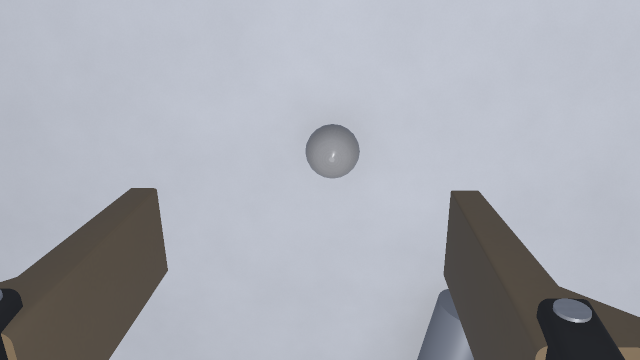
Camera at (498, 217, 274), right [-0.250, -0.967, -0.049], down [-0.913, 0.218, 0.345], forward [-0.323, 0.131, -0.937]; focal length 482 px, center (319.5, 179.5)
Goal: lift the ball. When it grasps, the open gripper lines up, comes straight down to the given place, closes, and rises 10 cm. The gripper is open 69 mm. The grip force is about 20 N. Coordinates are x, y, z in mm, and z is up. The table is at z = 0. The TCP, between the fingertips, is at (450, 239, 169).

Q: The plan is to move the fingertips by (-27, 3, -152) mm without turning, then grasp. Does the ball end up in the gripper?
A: Yes.

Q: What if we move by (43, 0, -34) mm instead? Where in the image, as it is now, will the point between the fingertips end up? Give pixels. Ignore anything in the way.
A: (272, 44)

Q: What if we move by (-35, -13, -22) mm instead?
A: (380, 291)
